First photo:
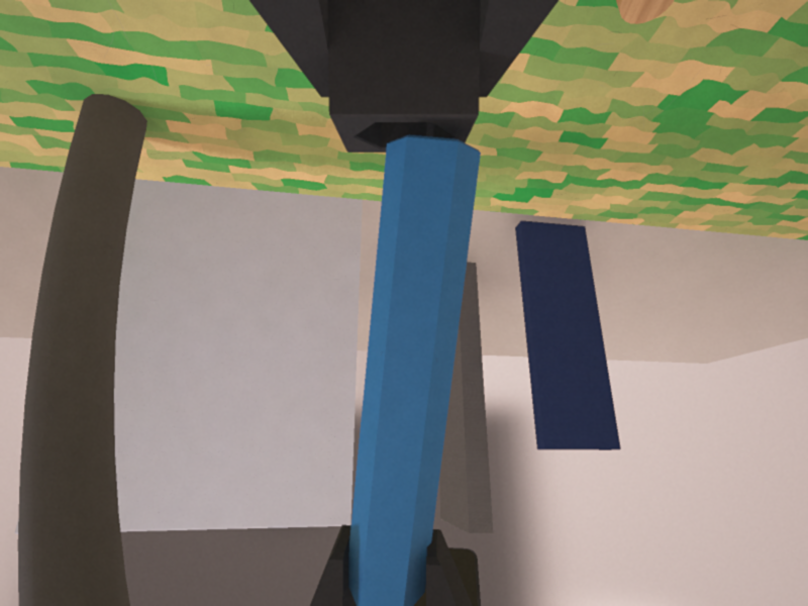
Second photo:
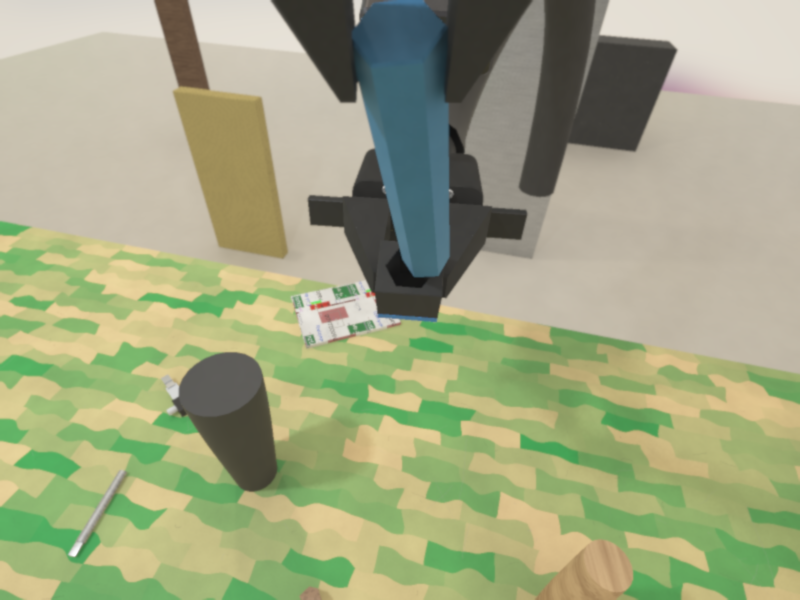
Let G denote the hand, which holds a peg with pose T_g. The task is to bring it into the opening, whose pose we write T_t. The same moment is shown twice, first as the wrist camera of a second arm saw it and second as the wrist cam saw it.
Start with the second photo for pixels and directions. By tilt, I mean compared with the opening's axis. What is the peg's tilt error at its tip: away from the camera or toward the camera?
The tip is off by 5° away from the camera.

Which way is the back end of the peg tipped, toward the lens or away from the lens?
Toward the lens

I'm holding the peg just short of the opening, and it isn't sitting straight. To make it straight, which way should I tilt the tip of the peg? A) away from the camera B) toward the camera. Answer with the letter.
B

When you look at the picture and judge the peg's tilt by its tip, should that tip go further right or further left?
The tip should go further left.

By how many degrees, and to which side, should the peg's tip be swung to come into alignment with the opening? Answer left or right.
6 degrees, left

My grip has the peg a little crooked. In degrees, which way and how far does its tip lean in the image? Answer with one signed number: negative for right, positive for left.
-6°

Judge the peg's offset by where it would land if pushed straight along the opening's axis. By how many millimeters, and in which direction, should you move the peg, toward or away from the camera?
3 mm toward the camera

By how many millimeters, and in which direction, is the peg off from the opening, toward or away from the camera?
3 mm away from the camera

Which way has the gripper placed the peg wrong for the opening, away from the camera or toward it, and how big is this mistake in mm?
Away from the camera, 3 mm.

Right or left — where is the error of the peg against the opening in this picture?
Right

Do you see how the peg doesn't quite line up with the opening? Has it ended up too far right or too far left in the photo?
It's ended up too far right.

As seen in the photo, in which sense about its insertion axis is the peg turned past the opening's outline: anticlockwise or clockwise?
anticlockwise

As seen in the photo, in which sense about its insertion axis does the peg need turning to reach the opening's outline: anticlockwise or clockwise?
clockwise

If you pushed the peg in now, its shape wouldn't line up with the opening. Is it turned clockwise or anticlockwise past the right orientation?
It's turned anticlockwise past it.
